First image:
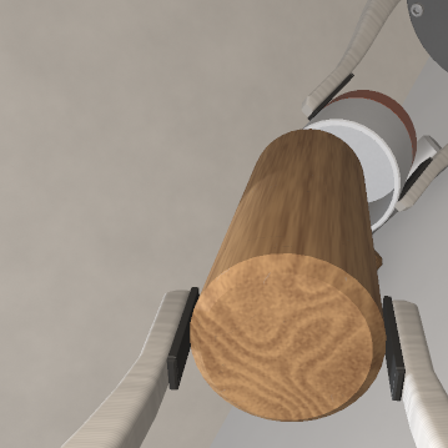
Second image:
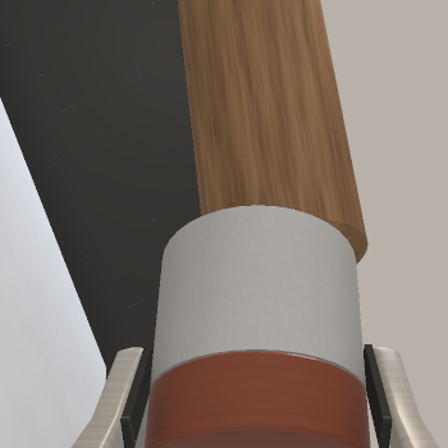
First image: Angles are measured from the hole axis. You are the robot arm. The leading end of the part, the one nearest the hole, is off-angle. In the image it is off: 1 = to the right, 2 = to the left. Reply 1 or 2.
2
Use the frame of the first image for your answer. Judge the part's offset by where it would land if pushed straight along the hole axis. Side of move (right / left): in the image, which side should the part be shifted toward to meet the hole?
Right
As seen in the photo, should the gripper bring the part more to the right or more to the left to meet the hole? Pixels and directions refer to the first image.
It should bring it more to the right.
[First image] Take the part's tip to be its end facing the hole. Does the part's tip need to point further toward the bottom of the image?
No
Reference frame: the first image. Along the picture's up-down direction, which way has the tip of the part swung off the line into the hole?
Downward
